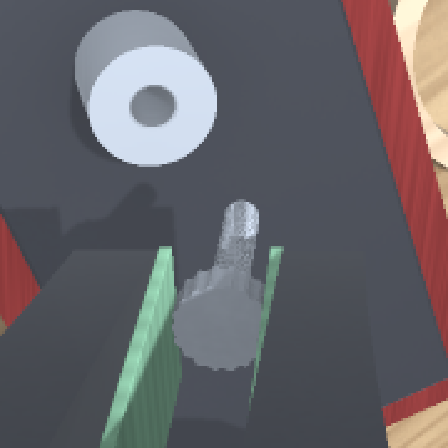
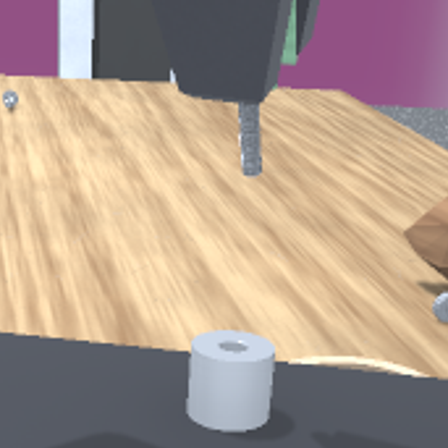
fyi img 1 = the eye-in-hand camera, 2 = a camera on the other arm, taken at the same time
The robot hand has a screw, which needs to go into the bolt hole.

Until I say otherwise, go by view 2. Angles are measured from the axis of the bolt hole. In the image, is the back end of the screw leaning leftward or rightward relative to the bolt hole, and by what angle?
Leftward, 7°

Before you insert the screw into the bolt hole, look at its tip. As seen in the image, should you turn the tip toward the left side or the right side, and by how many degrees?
The left side, 7 degrees

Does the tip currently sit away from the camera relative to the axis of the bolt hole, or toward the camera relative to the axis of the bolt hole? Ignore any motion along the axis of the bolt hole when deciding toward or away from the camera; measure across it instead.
Away

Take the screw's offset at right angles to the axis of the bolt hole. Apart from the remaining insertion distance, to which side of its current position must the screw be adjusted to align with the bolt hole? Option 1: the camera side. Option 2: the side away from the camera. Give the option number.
1

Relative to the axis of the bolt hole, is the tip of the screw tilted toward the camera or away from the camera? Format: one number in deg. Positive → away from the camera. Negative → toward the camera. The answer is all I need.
17

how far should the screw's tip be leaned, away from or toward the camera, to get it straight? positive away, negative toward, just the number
-17°

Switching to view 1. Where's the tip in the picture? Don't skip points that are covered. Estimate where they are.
(242, 215)

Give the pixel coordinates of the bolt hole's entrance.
(153, 107)

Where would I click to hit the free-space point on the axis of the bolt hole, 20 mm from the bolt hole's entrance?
(194, 192)

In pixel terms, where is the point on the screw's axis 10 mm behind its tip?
(231, 274)

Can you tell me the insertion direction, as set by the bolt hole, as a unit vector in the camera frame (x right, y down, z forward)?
[-0.33, -0.47, 0.82]

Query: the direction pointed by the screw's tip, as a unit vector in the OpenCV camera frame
[-0.01, -0.48, 0.88]

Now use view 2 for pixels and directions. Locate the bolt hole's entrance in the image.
(233, 345)

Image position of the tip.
(252, 172)

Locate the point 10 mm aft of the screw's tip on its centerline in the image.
(248, 108)

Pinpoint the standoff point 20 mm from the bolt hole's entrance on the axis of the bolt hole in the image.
(244, 218)

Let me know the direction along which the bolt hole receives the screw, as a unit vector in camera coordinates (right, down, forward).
[-0.08, 0.89, 0.45]

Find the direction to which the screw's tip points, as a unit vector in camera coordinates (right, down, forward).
[0.06, 0.72, 0.69]

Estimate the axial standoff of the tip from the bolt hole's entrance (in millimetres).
26.2 mm

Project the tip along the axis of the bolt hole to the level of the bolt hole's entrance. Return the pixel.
(237, 339)

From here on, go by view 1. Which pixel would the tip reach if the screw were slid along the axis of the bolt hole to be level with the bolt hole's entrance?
(181, 100)

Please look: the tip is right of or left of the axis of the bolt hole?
Right
